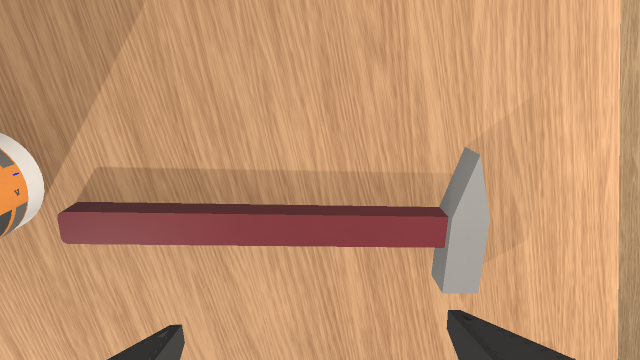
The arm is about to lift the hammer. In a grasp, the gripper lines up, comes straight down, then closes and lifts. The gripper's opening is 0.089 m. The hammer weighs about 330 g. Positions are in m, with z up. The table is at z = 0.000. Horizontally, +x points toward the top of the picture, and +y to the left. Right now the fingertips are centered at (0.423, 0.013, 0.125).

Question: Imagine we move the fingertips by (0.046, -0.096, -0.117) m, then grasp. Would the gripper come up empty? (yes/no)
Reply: yes
